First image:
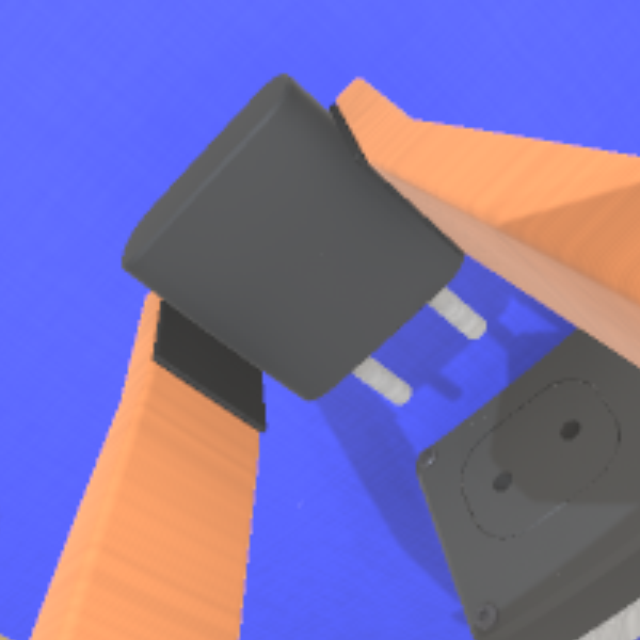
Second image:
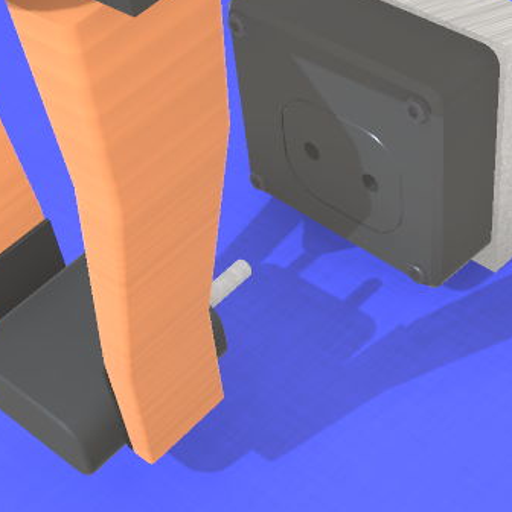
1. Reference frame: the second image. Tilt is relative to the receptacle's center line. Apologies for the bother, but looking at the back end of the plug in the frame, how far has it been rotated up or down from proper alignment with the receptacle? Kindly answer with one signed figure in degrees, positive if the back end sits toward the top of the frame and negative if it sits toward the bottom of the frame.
-4°
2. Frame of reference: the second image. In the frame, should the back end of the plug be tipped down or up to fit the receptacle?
up
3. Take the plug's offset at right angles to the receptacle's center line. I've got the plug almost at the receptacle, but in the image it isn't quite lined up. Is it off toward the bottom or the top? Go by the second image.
top
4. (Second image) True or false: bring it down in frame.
True
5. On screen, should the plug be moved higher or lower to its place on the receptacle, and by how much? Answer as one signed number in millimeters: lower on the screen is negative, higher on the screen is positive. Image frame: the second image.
-2 mm
